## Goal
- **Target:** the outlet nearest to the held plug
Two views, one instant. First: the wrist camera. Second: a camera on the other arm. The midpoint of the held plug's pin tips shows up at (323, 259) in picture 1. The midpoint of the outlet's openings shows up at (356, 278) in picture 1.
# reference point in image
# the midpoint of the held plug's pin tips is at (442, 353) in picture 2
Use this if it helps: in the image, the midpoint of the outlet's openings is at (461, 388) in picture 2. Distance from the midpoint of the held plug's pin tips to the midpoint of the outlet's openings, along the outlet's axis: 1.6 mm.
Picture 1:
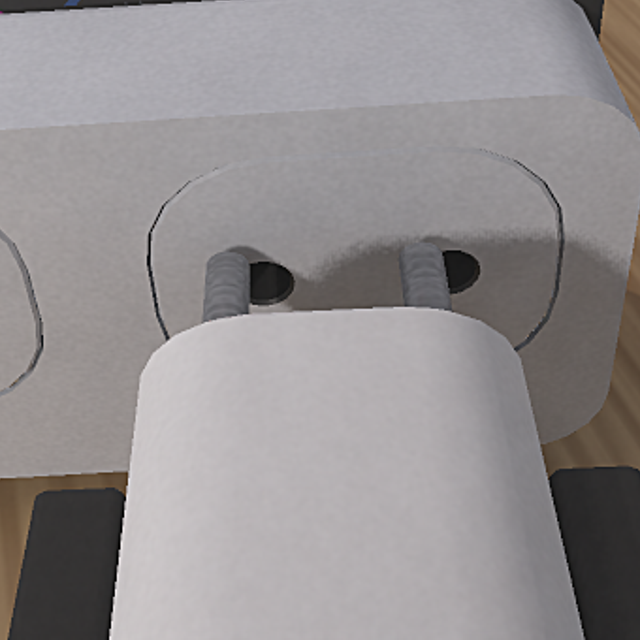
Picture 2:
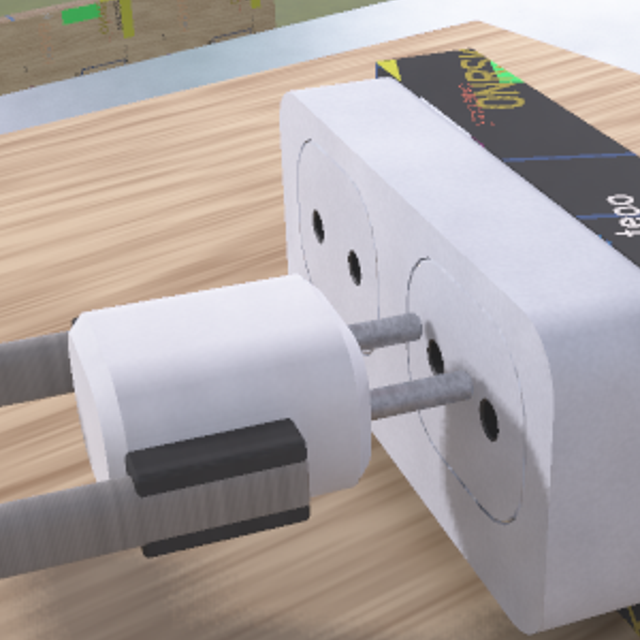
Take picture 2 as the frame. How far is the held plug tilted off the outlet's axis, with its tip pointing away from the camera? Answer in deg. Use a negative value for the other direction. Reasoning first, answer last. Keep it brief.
If it were straight, the held plug would be seen about 69° from end-on
It's seen about 70° from end-on
Its rear end leans 70 - 69 = 1° away from the camera, so its tip points toward the camera
Final answer: -1

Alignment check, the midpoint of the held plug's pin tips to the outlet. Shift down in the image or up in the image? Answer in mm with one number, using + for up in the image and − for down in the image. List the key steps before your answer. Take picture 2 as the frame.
Tip at (442, 353), outlet at (461, 388)
Gap along the axis ≈ 1.6 mm
Pushed straight in, it lands at (452, 351)
Its miss has a component of 37.8 px up in the image
Scale that way ≈ 6.77 px/mm
Offset = 37.8 / 6.77 = 5.6 mm
Final answer: -5.6

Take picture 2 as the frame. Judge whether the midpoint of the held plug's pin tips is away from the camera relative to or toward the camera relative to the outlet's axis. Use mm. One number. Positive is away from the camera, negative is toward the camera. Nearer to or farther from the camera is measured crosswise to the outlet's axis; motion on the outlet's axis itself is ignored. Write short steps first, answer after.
Picture 2: tip at (442, 353), outlet at (461, 388)
Picture 1: tip at (323, 259), outlet at (356, 278)
Let g be the gap along the axis, d the offset away from picture 2's camera, and s the offset downward in picture 2
s ≈ -5.6 mm
In picture 2 it looks 1.5 mm out along the axis: 0.93 g + 0.36 d + 0.01 s = 1.5
In picture 1 it looks -3.0 mm across the axis (right is positive): -0.87 d + 0.49 s = -3.0
Solving: g = 1.6 mm, d = 0.3 mm
Final answer: 0.3
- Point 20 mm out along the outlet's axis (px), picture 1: (374, 444)
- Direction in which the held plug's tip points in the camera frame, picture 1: [-0.01, -0.58, 0.81]
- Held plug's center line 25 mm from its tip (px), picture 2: (280, 387)
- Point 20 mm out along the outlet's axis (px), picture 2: (333, 417)
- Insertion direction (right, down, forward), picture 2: [0.93, -0.20, 0.31]
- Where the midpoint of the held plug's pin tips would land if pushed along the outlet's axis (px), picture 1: (323, 248)

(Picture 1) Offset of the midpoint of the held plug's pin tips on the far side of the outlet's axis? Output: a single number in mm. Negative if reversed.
-4.7
